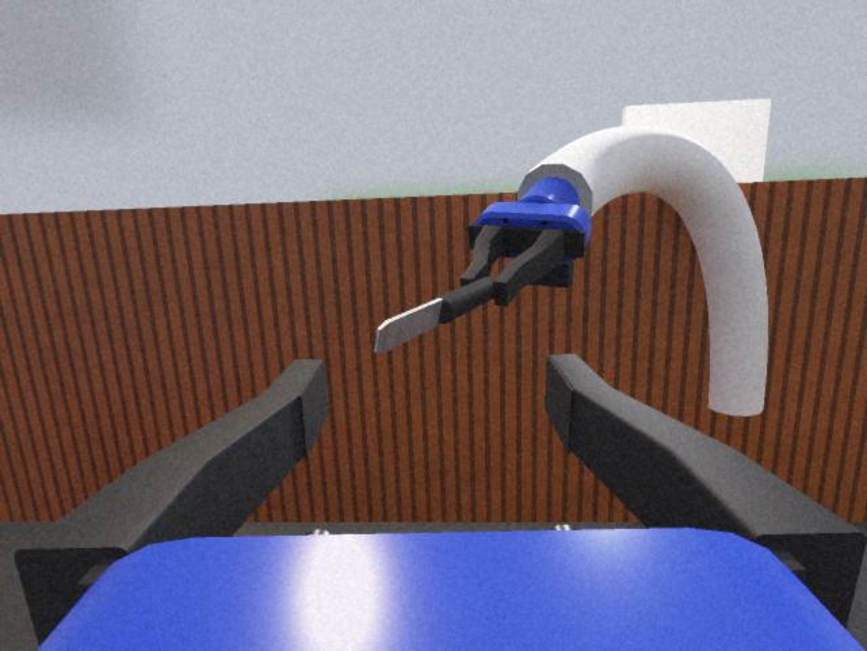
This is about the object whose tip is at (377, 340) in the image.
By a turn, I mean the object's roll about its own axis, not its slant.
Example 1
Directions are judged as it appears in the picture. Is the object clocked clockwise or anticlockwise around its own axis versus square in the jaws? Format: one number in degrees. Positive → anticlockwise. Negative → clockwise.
-10
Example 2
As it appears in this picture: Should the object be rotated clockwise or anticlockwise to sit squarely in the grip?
Anticlockwise
